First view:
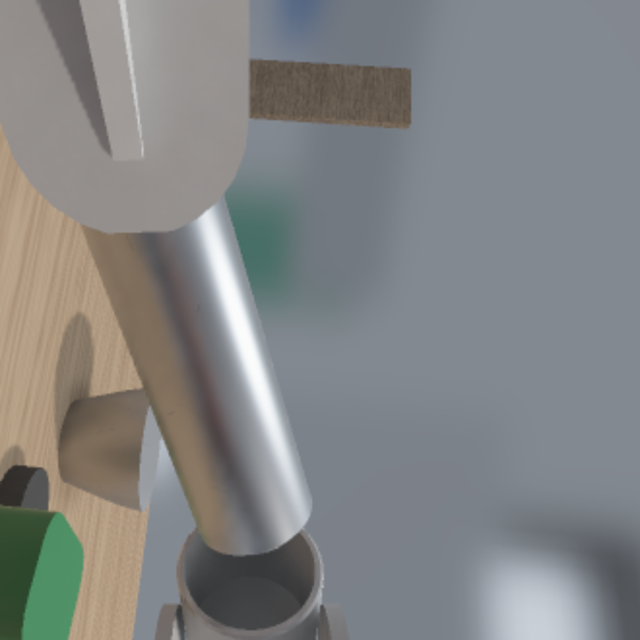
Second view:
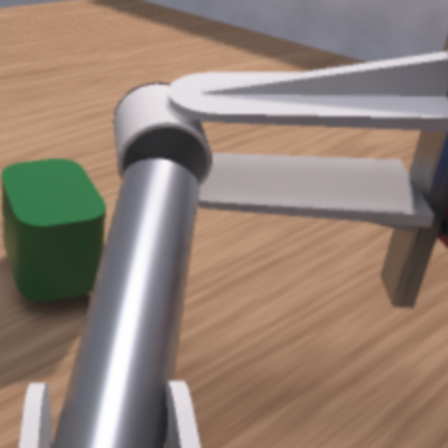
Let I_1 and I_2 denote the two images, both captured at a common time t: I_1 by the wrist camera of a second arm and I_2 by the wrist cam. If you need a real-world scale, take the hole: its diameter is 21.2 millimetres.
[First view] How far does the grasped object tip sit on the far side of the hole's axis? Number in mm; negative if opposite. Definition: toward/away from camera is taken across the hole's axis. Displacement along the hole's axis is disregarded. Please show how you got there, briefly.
The first view: tip at [257, 522], hole at [249, 565]
The second view: tip at [161, 179], hole at [164, 164]
Let g be the gap along the axis, d the offset away from the first view's camera, and s the offset to the right in the first view
s ≈ 1.5 mm
In the first view it looks 6.2 mm out along the axis: 0.53 g + 0.85 d - 0.01 s = 6.2
In the second view it looks 3.4 mm out along the axis: 0.55 g - 0.18 d - 0.81 s = 3.4
Solving: g = 9.0 mm, d = 1.7 mm
Final answer: +1.7
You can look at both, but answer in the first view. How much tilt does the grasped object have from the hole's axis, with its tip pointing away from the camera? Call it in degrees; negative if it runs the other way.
-15
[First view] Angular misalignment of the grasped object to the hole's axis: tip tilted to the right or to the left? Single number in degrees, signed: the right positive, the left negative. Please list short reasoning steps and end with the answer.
Tip at [257, 522]
30 mm back along its center line: [200, 350]
If it were straight, that would be at [256, 373]
The difference has a component of 58.2 px to the left
At about 7.7 px/mm, that's 58.2 / 7.7 = 7.6 mm
Its tail end leans asin(7.6 / 30) = 15° that way, so its tip points to the right
Final answer: +15
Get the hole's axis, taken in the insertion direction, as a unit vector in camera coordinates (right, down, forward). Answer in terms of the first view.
[0.05, 0.79, 0.61]
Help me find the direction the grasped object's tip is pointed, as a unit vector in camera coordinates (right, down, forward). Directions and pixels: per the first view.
[0.29, 0.89, 0.36]
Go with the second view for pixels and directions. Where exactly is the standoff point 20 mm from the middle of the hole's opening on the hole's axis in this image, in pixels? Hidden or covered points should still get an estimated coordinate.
[175, 213]
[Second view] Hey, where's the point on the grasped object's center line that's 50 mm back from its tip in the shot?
[119, 391]
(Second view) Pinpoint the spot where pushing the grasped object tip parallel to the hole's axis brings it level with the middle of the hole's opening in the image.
[157, 159]
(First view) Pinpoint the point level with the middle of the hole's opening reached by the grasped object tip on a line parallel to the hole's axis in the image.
[258, 555]
